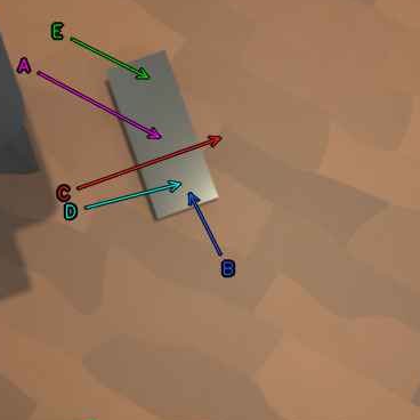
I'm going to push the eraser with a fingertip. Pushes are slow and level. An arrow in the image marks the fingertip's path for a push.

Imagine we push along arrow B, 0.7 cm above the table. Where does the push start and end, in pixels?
From (220, 254) to (190, 194)

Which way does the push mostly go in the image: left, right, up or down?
up

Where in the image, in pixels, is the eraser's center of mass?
(162, 137)

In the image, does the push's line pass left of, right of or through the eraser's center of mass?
Through it

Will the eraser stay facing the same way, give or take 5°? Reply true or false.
true
